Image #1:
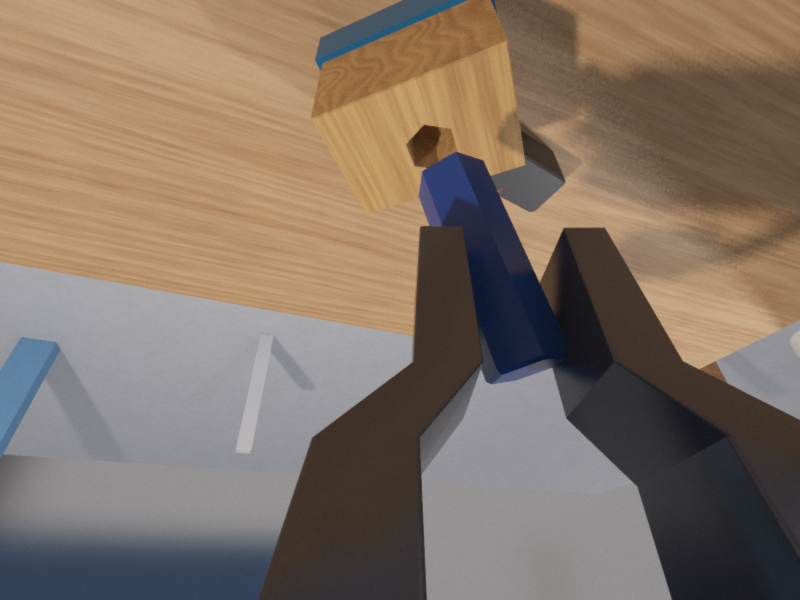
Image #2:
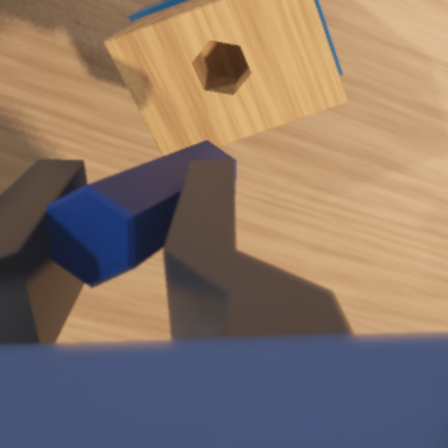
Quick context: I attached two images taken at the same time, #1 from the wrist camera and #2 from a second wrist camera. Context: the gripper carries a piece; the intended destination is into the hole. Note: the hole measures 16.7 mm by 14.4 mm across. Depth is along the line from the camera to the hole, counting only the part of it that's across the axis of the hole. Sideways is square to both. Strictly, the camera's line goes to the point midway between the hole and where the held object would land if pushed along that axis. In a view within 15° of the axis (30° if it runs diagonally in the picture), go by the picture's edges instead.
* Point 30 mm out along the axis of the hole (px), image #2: (209, 100)
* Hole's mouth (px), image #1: (432, 148)
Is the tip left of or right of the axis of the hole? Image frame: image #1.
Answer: Right
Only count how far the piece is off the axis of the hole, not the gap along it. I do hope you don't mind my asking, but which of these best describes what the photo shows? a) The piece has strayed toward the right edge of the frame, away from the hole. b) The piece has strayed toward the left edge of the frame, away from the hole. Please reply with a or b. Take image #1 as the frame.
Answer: a
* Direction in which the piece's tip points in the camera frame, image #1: [-0.27, -0.89, 0.38]
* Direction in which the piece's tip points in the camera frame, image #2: [0.15, -0.18, 0.97]
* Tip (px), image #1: (448, 176)
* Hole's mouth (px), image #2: (221, 68)
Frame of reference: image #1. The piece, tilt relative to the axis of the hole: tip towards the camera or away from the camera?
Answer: Towards
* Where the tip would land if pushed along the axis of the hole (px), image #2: (222, 121)
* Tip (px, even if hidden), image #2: (207, 174)
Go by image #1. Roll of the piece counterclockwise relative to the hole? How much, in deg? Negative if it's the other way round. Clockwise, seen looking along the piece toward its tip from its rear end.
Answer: -22
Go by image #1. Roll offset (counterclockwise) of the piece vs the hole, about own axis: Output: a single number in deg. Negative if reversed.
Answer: -22
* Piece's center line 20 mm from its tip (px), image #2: (169, 195)
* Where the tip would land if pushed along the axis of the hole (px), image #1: (437, 97)
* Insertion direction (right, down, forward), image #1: [-0.02, -0.81, 0.59]
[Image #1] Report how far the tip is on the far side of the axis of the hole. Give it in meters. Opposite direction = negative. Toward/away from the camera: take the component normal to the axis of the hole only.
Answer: -0.0155
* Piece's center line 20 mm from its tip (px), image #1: (478, 249)
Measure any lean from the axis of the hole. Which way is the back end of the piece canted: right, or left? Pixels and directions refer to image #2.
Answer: It's canted left.
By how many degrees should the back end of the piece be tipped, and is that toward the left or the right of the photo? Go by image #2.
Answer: 18°, toward the right.
